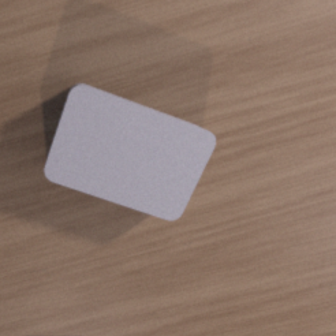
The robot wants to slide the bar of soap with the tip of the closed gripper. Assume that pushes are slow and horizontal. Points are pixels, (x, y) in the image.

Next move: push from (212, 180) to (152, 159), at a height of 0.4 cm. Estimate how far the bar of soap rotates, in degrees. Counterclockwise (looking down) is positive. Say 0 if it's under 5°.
0
